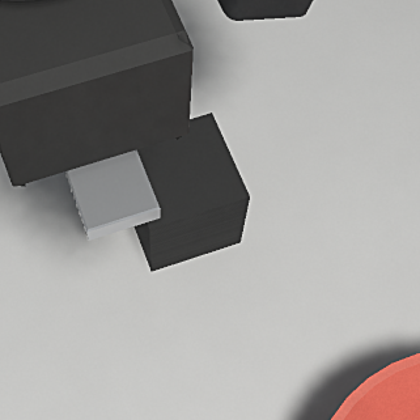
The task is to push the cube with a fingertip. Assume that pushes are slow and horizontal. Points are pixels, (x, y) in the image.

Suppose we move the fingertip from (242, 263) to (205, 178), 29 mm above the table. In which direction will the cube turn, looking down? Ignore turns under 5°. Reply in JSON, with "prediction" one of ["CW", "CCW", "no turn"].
{"prediction": "CCW"}
